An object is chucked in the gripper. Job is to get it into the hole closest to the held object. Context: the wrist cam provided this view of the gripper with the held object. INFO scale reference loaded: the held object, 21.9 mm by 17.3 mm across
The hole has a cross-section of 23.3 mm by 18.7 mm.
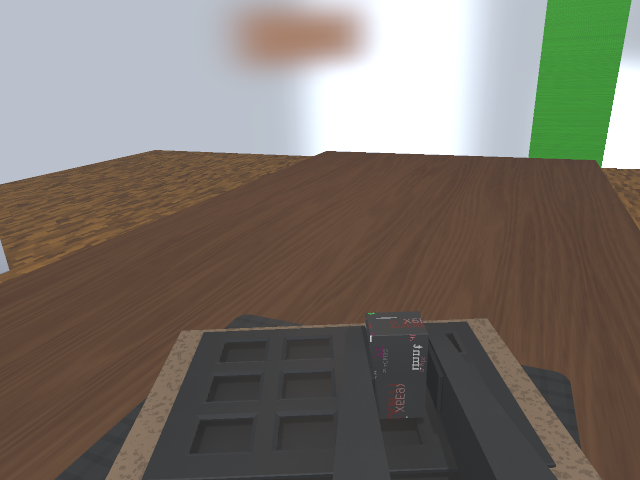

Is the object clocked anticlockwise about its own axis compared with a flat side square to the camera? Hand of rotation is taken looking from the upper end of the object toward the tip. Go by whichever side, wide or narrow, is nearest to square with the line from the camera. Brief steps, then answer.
Across its tip, its midline runs from (367, 404) to (419, 403)
Square to the camera, that would run from (367, 401) to (420, 406)
So it's rolled about 10° anticlockwise
Answer: yes
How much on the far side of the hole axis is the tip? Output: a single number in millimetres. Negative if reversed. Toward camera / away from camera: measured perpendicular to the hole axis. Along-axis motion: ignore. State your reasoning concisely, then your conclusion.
Tip at (393, 404), hole at (389, 426)
Gap along the axis ≈ 6.3 mm
Pushed straight in, it lands at (393, 416)
Its miss has a component of 10.5 px further from the camera
Scale that way ≈ 1.71 px/mm
Offset = 10.5 / 1.71 = 6.1 mm
Answer: 6.1
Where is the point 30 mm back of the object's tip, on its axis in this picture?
(395, 342)
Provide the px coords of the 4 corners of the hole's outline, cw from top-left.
(359, 411), (413, 409), (423, 442), (364, 444)
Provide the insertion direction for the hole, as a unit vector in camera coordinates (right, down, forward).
[0.04, 0.94, 0.35]
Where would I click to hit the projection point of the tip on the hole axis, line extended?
(389, 414)
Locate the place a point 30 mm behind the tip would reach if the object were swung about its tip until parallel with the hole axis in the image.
(395, 342)
